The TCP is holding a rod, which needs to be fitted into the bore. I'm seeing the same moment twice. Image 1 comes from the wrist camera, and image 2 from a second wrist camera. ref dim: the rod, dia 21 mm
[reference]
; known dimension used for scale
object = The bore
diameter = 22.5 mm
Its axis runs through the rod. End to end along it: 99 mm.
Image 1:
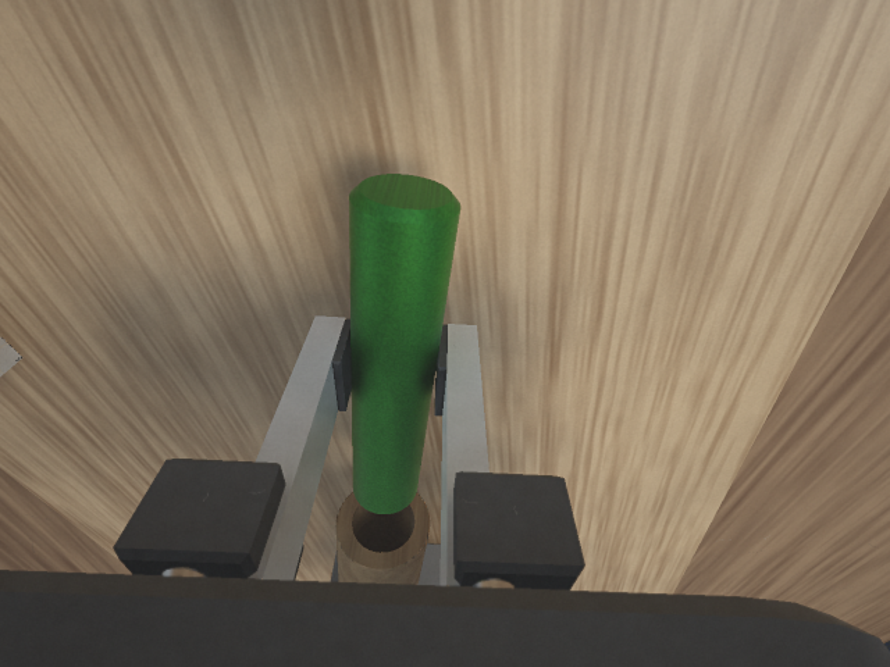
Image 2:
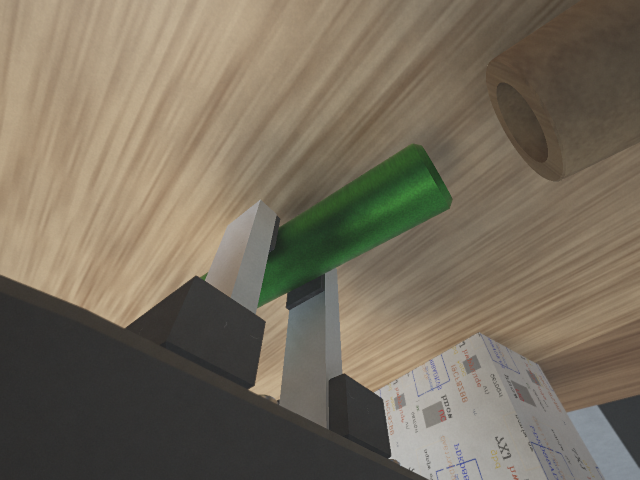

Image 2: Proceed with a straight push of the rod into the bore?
Yes. It's lined up and straight, so push it straight in.
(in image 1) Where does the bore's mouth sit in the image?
(383, 520)
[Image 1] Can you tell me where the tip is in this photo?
(385, 486)
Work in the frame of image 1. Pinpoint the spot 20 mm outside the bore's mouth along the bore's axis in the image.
(386, 490)
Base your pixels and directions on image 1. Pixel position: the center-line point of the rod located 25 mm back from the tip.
(388, 439)
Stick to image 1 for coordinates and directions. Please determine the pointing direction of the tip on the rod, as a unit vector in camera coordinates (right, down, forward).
[-0.13, 0.78, 0.62]
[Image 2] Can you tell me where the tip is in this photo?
(437, 172)
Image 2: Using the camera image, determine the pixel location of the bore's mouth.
(520, 123)
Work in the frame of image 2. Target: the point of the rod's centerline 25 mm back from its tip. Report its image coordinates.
(360, 216)
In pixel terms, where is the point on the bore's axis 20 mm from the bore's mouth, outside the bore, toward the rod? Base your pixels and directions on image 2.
(443, 167)
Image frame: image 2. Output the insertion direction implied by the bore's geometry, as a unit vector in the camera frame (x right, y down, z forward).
[0.81, -0.46, -0.37]
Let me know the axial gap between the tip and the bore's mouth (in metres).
0.0221
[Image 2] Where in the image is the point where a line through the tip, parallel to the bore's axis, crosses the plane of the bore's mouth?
(520, 124)
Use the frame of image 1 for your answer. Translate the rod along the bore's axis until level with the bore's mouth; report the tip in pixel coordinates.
(382, 520)
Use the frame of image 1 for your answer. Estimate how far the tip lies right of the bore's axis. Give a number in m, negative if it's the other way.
-0.0003
